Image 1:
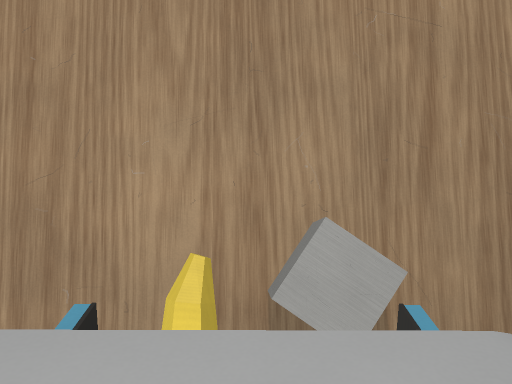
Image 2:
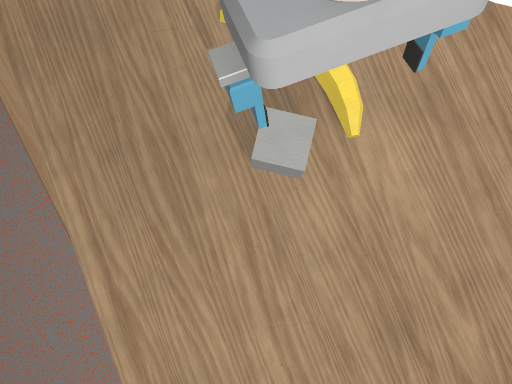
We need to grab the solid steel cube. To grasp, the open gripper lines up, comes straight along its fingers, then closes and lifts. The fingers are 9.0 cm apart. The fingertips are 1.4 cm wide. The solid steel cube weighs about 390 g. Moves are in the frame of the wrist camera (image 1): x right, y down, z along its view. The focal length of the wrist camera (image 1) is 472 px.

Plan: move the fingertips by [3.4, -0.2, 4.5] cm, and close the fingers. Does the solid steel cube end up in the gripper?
Yes

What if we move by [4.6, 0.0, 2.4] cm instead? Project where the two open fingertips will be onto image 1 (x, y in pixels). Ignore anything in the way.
[253, 303] and [507, 304]
